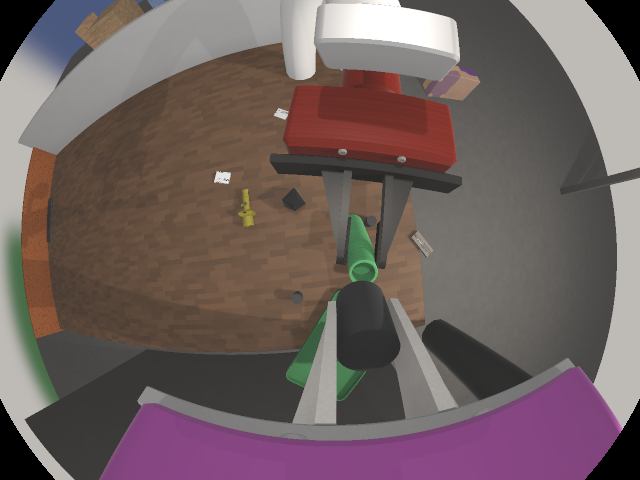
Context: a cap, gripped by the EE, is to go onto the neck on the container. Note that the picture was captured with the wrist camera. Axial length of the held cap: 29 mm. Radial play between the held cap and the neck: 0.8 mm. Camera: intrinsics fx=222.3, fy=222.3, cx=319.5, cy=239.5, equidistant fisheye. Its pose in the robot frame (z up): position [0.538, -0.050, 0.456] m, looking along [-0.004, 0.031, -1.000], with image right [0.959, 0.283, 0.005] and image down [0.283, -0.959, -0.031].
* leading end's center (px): (360, 301)
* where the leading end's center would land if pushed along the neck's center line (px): (355, 271)
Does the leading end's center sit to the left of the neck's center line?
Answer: yes
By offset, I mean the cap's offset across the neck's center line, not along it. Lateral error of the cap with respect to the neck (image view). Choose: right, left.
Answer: Left
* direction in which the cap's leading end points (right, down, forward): [0.06, -0.33, 0.94]
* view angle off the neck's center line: 28.7°
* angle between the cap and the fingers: 0.0°
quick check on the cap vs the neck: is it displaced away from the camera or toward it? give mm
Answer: toward the camera, 2.2 mm
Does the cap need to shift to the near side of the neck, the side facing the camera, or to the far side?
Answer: far
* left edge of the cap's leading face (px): (336, 305)
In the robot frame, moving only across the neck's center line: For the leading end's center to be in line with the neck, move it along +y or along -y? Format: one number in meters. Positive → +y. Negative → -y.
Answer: 0.0000
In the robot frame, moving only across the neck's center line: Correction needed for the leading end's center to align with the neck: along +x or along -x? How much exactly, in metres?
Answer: +x, 0.0044 m
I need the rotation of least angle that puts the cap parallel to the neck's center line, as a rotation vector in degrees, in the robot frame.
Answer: [1, -1, 0]
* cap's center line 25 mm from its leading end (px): (367, 343)
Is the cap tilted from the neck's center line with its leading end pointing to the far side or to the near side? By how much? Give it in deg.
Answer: 0.0°
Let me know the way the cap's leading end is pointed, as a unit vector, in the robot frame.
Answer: [-0.04, 0.36, -0.93]
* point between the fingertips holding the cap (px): (361, 308)
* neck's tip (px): (363, 273)
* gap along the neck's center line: 0.0276 m
